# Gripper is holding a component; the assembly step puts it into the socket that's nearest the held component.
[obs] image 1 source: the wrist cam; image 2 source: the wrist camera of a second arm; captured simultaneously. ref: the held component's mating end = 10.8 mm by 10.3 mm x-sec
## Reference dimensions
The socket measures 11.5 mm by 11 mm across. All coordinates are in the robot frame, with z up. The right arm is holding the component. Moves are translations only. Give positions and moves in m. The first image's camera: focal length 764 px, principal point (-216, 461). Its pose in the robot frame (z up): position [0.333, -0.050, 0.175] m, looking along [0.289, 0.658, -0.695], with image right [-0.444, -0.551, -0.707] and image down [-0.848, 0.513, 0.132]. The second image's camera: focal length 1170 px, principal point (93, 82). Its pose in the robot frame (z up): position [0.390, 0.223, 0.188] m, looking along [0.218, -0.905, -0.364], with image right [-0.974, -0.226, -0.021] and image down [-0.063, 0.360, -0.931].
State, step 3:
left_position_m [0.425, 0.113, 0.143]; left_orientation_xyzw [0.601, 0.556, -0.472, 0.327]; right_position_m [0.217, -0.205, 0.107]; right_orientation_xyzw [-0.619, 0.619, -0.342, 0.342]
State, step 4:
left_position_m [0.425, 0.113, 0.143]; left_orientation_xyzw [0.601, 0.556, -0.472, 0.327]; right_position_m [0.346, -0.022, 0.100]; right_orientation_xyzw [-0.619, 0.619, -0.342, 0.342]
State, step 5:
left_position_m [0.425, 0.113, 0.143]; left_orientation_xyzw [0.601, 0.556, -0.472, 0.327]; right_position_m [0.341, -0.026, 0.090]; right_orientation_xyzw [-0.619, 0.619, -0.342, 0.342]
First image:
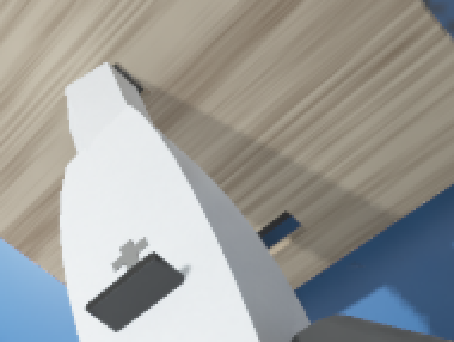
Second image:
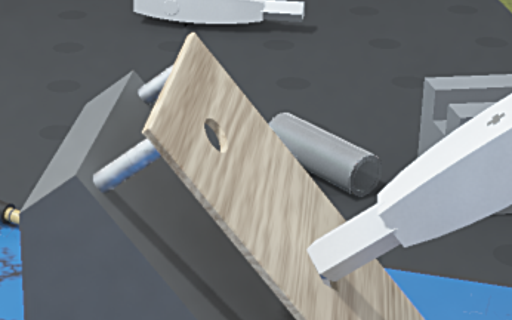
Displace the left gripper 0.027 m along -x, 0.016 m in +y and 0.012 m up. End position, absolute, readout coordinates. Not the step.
[0.398, 0.129, 0.155]
